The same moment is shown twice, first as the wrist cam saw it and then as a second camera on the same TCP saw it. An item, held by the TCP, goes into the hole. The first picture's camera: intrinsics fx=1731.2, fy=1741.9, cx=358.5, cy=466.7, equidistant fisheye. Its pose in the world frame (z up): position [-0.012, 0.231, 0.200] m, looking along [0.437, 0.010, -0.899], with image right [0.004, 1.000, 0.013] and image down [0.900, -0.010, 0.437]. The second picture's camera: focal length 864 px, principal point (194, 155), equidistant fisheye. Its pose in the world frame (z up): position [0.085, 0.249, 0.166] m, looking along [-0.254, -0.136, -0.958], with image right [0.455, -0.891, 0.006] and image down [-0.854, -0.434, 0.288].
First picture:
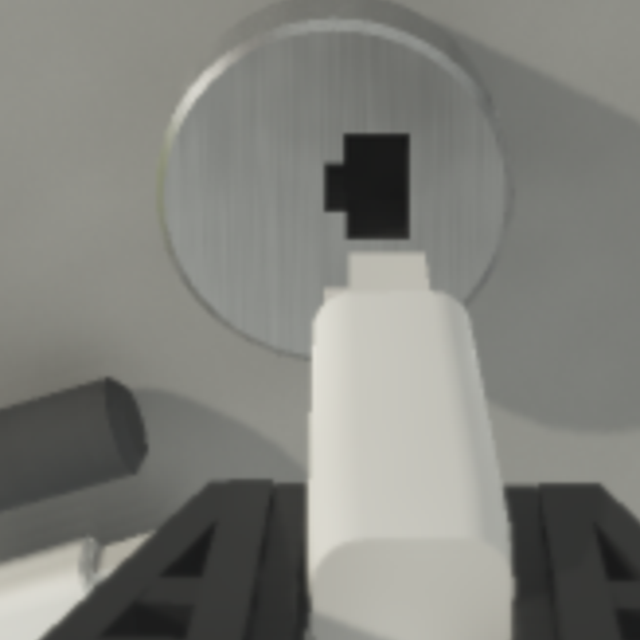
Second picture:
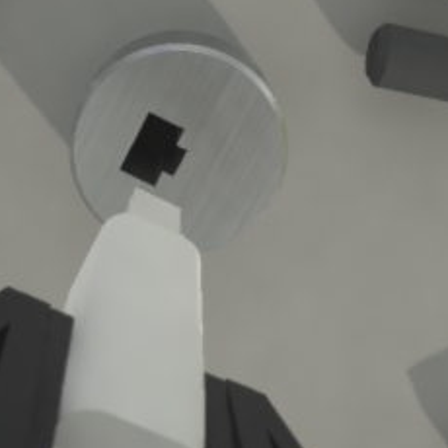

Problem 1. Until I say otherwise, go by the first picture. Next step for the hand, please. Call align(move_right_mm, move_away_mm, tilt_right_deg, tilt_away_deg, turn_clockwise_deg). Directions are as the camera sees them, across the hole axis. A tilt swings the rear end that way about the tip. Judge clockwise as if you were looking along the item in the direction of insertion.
align(0.1, 0.1, 0, 0, 0)
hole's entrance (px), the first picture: (377, 186)
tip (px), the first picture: (386, 314)
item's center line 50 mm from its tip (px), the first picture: (408, 602)
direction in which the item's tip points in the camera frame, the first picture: [-0.01, -0.44, 0.90]
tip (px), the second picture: (139, 233)
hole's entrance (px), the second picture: (151, 149)
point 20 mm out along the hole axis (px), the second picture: (146, 185)
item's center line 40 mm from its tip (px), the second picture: (117, 391)
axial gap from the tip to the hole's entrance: 39.7 mm
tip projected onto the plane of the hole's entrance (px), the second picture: (151, 150)
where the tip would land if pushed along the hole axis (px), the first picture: (376, 185)
